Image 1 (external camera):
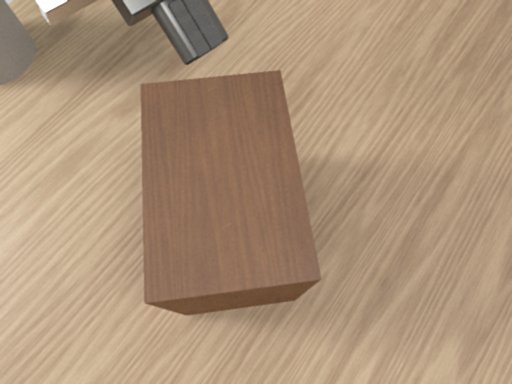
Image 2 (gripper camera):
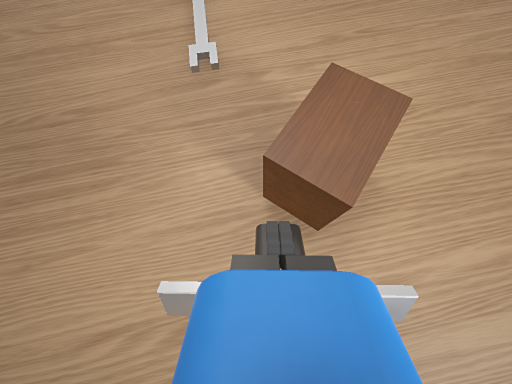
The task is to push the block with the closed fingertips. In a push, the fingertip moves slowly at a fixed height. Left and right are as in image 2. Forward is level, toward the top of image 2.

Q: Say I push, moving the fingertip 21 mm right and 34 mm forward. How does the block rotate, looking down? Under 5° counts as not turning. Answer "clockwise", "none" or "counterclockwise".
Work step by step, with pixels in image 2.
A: The push goes from (277, 228) to (307, 179).
In image 2, it goes mostly up.
The center of mass is at (323, 156). Projected to the push's height, it's at (332, 140).
The push's line passes through the center of mass.
Pushing up, through the center of mass, slides it with almost no turn.
Answer: none

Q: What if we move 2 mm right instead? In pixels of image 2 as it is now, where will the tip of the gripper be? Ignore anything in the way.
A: (281, 228)

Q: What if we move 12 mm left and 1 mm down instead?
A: (259, 228)

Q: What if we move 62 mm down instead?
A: (273, 240)

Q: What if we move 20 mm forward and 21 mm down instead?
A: (275, 207)

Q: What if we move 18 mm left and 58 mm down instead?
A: (253, 239)

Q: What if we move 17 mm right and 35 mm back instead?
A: (309, 287)
